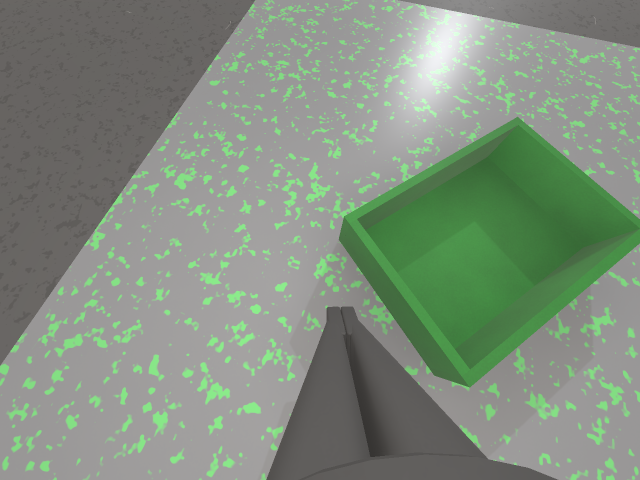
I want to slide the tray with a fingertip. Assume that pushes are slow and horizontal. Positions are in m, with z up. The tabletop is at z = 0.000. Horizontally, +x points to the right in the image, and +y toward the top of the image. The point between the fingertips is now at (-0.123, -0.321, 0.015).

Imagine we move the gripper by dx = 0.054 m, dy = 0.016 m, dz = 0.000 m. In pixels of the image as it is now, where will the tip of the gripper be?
(461, 291)

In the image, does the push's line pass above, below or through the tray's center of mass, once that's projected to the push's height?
Below it

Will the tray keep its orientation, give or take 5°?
No

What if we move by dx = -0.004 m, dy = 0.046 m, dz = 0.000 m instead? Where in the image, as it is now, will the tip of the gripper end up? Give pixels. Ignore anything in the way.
(328, 228)

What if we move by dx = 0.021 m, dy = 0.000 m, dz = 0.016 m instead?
(403, 329)
